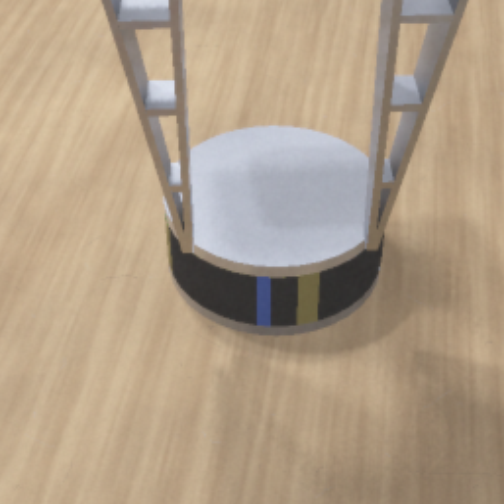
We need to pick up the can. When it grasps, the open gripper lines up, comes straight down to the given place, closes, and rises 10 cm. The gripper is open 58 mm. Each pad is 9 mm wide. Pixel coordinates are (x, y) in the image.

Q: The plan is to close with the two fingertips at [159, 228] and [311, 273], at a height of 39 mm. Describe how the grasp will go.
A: The fingers miss it, and close on air.
